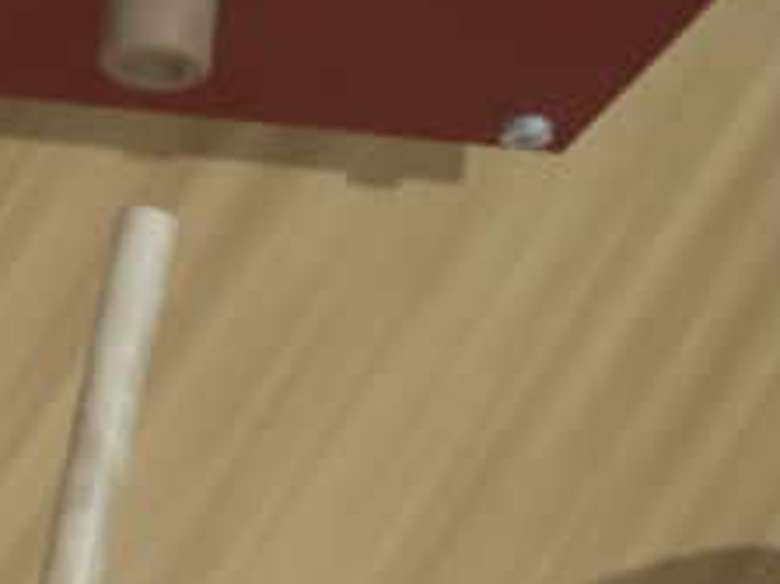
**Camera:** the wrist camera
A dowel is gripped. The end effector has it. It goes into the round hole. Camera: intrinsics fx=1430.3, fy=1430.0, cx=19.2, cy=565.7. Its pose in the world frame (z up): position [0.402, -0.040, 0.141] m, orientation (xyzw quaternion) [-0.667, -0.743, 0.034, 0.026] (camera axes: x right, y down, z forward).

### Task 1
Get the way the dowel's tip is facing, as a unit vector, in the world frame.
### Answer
[-0.99, 0.10, -0.01]

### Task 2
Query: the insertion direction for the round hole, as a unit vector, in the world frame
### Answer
[-1.00, 0.00, 0.00]

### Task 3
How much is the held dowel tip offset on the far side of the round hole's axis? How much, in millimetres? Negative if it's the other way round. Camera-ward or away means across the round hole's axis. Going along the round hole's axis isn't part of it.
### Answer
-0.8

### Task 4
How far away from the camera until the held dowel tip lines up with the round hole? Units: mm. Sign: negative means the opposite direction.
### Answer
0.8

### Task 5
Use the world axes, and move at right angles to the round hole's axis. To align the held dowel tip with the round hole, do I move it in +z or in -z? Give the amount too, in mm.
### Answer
-z, 0.8 mm

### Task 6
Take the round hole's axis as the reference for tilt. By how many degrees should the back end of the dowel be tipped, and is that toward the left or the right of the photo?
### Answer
6°, toward the right.

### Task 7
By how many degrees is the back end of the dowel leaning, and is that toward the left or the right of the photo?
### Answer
6°, toward the left.

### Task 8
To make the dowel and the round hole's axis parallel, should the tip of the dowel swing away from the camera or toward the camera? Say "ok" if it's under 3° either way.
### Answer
ok

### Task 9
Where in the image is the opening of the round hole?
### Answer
(153, 69)

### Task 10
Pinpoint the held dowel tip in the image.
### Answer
(147, 218)

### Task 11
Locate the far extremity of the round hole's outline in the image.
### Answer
(152, 83)

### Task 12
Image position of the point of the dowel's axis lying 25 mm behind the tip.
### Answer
(79, 540)

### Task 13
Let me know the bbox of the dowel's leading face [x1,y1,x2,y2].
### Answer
[118, 206, 177, 230]

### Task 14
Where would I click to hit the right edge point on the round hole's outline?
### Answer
(185, 72)

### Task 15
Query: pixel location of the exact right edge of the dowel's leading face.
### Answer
(177, 224)

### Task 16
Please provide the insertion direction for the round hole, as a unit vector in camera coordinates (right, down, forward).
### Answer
[0.11, -0.99, 0.08]

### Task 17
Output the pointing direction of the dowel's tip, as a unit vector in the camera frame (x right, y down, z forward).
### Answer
[0.21, -0.97, 0.09]

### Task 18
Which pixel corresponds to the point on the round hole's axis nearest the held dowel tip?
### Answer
(137, 220)

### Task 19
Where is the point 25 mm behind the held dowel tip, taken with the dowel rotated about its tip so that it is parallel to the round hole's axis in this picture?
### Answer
(113, 546)

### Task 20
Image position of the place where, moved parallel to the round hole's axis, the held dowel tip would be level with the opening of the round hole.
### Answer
(163, 66)
